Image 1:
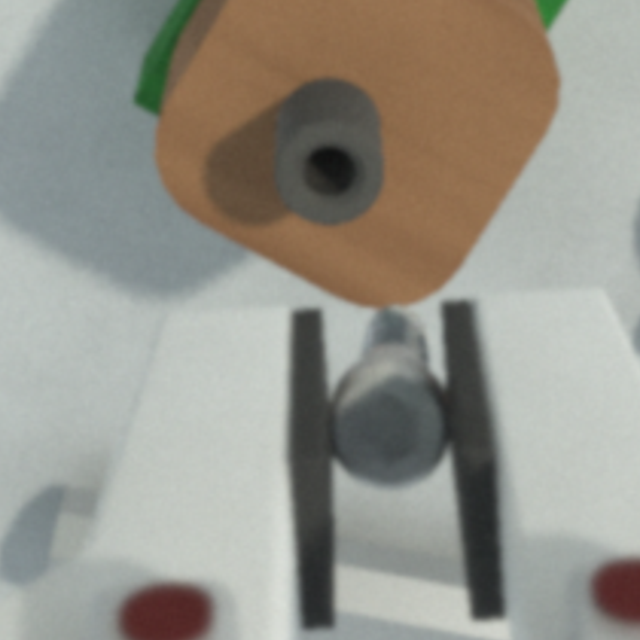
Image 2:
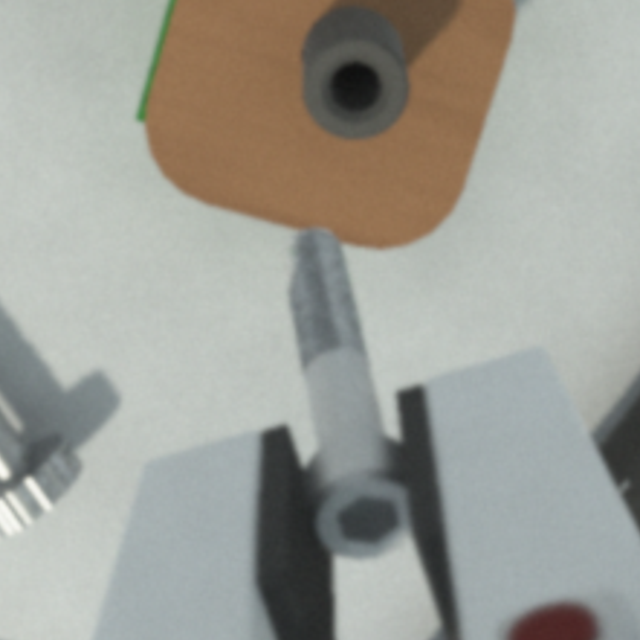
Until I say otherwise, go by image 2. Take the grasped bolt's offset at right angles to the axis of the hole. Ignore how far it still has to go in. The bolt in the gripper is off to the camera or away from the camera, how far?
Away from the camera, 2 mm.
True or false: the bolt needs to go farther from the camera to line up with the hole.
False
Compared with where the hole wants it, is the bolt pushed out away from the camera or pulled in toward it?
Pushed out
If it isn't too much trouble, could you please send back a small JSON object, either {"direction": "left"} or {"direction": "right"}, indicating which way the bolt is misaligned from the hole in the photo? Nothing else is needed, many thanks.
{"direction": "left"}
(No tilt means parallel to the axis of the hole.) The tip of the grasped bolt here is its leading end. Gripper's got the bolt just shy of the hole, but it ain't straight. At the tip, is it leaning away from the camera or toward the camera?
Toward
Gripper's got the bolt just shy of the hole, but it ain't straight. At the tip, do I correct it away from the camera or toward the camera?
Away
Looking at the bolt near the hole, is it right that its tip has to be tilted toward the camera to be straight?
No
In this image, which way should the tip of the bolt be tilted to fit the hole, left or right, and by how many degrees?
Right, 6.1 degrees
